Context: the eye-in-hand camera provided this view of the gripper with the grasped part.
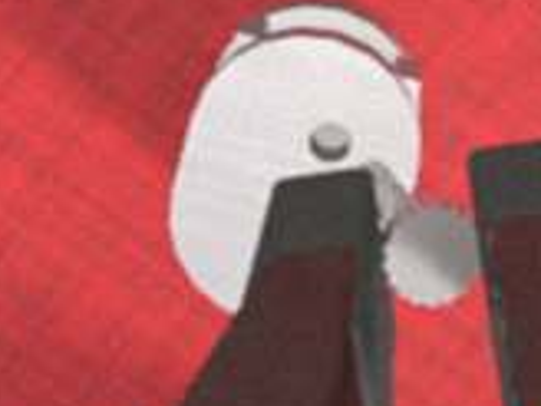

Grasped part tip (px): (371, 176)
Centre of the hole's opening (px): (330, 142)
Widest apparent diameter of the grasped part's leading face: 37 px
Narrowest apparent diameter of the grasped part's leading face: 34 px
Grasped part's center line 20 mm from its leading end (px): (409, 224)
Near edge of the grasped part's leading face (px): (373, 158)
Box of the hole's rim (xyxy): [308, 121, 351, 163]
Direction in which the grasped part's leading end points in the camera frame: [-0.29, -0.15, 0.95]
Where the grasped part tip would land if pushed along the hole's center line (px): (372, 157)

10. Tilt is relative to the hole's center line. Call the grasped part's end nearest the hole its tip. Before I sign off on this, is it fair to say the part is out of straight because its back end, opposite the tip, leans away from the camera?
No

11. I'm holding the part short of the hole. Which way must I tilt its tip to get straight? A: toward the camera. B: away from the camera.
A

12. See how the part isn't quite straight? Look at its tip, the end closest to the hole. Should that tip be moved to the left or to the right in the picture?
Right

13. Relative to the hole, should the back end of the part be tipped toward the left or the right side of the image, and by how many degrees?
Toward the left side, 11 degrees

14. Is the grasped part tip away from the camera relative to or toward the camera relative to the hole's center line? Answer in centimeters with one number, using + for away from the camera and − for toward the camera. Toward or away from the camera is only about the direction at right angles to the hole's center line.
0.1

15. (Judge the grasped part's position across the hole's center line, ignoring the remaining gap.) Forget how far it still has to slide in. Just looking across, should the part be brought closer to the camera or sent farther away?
closer
